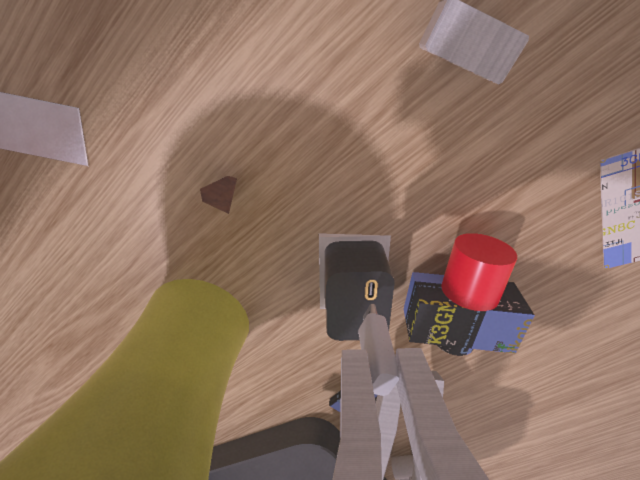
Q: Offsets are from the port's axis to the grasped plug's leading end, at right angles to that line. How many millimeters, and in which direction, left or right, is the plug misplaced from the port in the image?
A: 3 mm, left

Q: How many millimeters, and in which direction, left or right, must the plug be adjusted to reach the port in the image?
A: 3 mm, right

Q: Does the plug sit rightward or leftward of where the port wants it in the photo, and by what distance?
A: Leftward, 3 mm

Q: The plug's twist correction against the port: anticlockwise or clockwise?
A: The twist correction is anticlockwise.

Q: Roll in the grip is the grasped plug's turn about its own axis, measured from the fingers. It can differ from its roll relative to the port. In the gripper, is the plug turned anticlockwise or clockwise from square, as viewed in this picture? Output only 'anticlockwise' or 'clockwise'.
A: clockwise
